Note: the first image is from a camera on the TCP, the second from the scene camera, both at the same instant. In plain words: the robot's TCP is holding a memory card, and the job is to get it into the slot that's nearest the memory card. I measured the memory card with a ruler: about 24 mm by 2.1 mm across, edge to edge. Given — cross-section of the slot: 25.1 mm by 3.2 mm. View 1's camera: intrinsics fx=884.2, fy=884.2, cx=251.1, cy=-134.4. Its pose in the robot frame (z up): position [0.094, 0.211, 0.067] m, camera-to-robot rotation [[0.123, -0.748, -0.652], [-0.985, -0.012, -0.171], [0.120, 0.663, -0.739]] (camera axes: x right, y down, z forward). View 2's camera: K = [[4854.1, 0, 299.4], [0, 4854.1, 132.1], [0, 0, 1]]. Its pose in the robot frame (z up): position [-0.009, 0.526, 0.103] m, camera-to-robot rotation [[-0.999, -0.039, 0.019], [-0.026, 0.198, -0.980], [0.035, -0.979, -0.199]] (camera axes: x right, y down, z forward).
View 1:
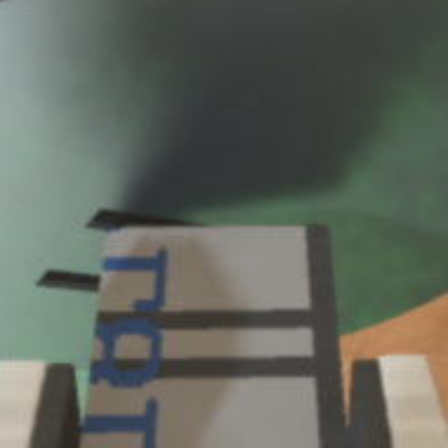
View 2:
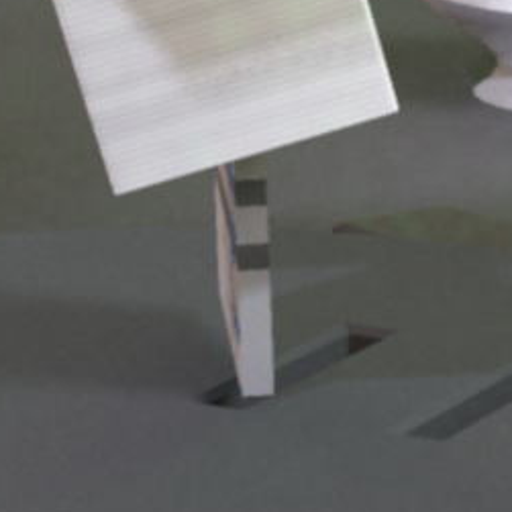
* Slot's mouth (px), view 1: (200, 234)
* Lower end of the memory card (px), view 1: (218, 230)
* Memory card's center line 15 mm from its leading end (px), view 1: (216, 377)
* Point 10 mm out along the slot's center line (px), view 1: (208, 327)
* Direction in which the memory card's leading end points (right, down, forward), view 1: [-0.01, -0.61, 0.79]
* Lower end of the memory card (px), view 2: (244, 336)
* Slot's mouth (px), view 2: (296, 364)
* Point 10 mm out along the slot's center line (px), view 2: (301, 224)
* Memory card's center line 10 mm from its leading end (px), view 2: (239, 200)
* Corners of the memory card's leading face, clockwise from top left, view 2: (216, 280), (245, 278), (273, 397), (242, 399)
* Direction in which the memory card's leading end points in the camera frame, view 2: [0.03, 0.95, 0.31]
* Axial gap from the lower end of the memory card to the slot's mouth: 1.5 mm
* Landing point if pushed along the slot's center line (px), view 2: (243, 357)
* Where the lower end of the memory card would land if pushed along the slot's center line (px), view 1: (217, 217)

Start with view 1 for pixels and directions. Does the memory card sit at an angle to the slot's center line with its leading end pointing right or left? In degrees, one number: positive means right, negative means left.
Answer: 6

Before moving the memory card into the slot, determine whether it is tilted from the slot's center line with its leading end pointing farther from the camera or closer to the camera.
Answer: Farther

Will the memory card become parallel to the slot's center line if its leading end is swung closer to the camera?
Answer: Yes

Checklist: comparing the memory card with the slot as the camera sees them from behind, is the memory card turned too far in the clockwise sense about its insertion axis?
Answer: No

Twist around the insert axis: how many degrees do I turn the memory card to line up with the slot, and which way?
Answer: 30°, clockwise

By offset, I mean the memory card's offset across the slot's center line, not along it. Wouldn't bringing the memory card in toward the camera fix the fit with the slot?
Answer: No

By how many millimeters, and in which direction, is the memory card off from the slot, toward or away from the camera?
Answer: 3.5 mm toward the camera

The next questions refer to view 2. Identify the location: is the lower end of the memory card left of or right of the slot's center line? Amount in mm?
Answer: 3.7 mm left

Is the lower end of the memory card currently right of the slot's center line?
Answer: No
